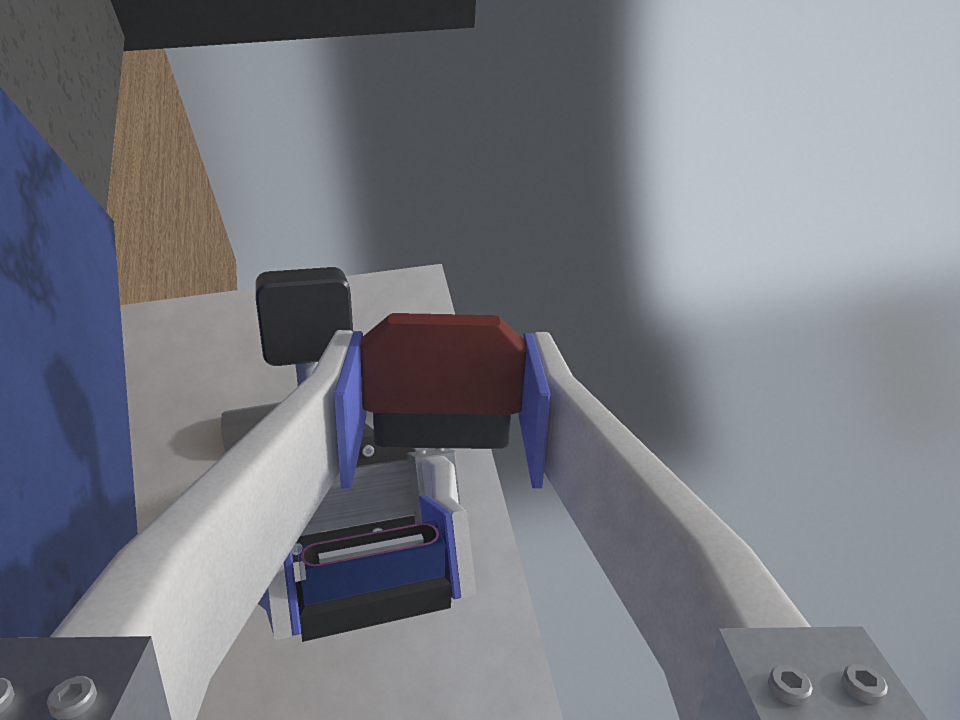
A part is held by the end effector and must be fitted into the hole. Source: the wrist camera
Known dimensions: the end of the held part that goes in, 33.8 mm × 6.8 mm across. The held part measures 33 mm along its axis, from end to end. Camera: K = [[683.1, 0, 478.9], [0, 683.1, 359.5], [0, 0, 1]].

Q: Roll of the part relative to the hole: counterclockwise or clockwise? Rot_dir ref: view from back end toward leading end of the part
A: Clockwise
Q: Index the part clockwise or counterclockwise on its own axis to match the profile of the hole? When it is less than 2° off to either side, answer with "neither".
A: Counterclockwise
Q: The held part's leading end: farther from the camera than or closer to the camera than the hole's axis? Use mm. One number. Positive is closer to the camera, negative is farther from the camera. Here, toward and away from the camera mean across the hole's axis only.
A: -4.2
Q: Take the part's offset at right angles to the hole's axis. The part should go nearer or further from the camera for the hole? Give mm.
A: Nearer, 4.2 mm.
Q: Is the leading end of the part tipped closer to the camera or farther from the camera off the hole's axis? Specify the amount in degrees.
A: Closer, 1°
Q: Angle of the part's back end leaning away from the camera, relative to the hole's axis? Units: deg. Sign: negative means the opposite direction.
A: 1
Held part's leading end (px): x=441, y=441
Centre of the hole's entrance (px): x=371, y=543
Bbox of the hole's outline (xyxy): [303, 523, 438, 566]
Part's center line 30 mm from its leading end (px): x=444, y=330
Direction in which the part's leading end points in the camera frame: [-0.04, 0.91, 0.42]
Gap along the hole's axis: 28.0 mm
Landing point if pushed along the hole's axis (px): x=440, y=530
